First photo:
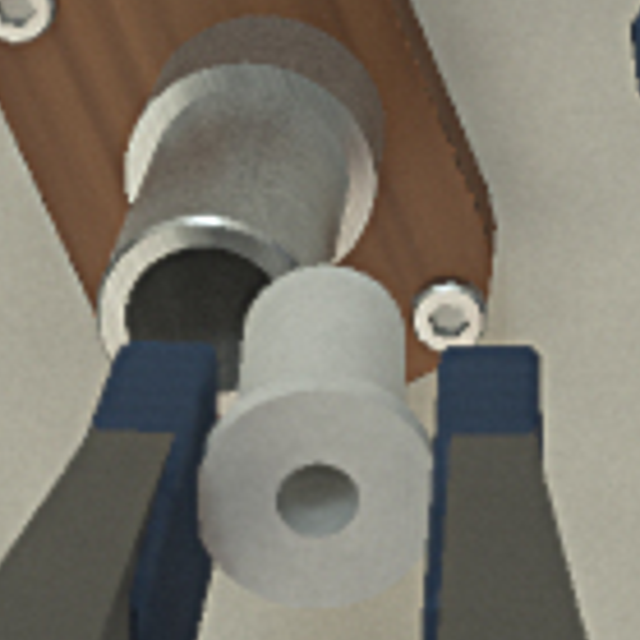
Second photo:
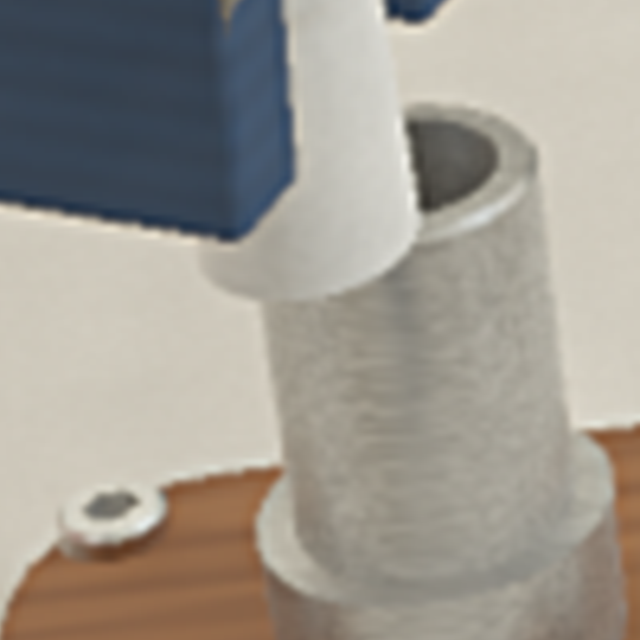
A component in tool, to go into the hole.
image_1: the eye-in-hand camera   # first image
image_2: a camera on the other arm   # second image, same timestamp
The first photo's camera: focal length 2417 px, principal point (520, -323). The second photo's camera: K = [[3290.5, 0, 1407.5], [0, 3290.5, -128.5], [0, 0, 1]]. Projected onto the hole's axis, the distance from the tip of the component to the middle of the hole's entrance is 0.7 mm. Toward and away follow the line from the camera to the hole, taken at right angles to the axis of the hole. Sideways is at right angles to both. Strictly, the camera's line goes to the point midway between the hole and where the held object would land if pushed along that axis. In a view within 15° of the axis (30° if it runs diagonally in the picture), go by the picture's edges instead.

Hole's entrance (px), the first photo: (206, 321)
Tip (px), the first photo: (324, 339)
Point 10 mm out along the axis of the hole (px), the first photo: (182, 397)
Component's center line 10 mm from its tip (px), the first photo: (321, 415)
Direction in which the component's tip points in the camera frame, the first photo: [-0.06, -0.24, 0.97]
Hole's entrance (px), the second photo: (391, 169)
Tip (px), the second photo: (307, 236)
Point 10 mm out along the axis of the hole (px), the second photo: (369, 7)
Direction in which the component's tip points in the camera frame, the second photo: [-0.01, 0.87, 0.50]
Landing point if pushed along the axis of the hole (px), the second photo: (309, 247)
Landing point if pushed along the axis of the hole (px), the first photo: (325, 334)
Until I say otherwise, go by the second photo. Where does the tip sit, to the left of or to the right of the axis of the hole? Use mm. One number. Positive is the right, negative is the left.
-4.7
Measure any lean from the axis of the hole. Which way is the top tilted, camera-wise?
Toward the camera.
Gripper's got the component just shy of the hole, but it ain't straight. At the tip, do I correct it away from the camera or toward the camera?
Toward
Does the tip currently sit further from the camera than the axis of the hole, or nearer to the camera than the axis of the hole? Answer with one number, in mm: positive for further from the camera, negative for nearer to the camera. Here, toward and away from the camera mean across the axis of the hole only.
-7.0
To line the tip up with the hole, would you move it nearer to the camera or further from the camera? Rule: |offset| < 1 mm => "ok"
Further
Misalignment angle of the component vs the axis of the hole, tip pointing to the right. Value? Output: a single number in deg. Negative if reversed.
2
